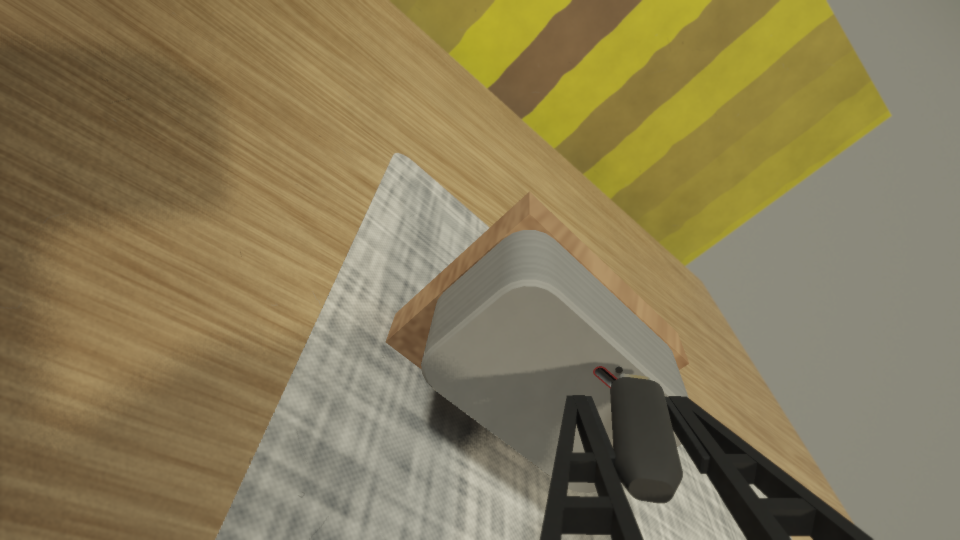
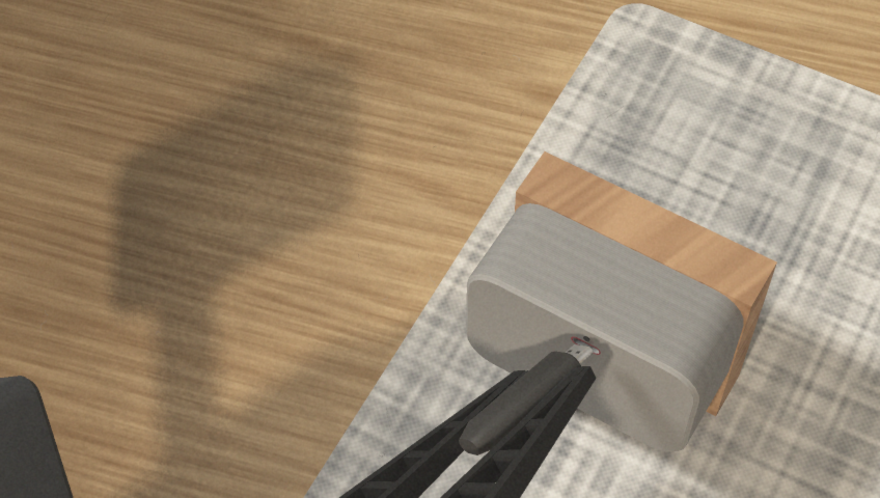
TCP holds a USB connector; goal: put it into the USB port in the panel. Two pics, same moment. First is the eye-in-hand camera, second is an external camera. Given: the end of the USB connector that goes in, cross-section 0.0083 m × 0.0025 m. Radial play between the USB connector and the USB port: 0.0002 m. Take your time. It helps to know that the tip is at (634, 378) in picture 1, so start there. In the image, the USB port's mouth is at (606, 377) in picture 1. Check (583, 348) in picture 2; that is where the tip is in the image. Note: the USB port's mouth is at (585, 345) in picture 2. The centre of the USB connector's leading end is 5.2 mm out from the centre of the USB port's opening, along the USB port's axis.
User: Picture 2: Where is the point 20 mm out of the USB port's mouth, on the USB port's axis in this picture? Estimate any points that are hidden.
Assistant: (552, 398)
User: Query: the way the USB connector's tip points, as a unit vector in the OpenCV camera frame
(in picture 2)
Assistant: [0.71, -0.54, 0.45]
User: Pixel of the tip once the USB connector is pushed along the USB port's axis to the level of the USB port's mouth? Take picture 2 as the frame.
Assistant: (592, 334)
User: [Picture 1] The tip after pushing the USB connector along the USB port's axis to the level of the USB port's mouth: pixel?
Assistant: (631, 366)
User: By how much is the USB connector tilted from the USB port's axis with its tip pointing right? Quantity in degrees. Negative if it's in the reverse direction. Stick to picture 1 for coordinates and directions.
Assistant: 3
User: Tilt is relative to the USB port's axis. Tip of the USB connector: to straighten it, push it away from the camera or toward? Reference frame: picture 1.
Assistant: Toward
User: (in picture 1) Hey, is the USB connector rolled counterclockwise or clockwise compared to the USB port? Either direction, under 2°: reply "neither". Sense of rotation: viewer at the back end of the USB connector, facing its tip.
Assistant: Counterclockwise
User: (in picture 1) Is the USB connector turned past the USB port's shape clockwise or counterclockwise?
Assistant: counterclockwise
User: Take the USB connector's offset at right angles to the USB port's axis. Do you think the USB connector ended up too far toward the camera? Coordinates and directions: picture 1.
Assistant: Yes
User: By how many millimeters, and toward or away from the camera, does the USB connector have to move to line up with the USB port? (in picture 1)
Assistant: 2.5 mm away from the camera.
